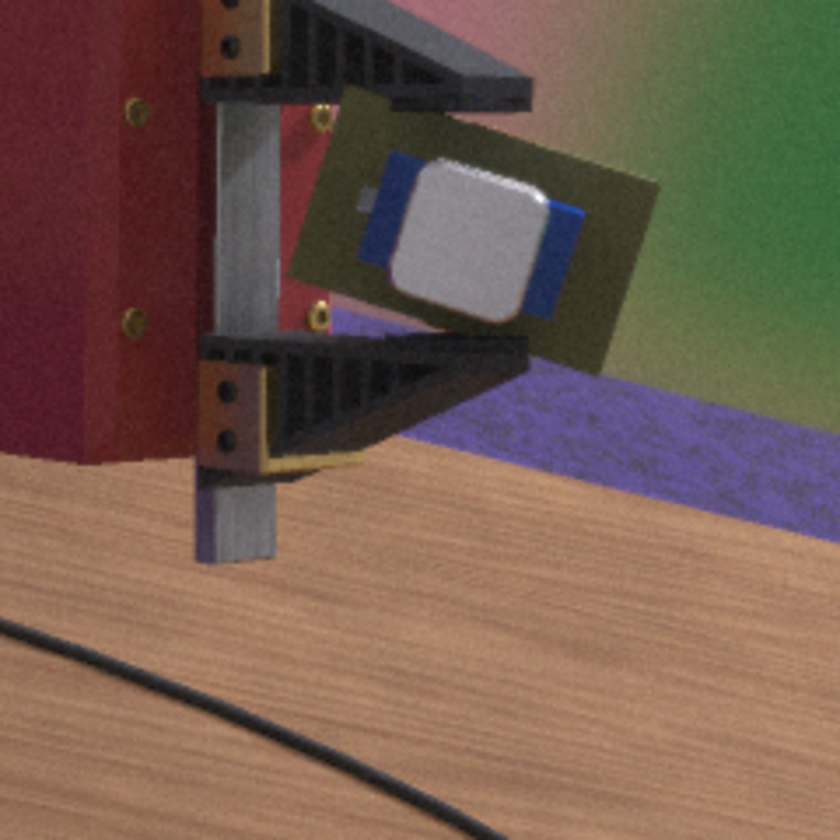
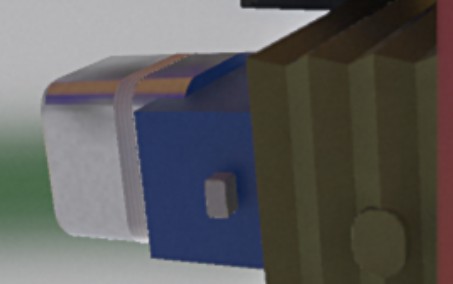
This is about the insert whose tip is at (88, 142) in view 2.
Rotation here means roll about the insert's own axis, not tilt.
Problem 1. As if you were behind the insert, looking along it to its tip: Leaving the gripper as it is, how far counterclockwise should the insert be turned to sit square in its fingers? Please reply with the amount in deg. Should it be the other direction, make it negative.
-17
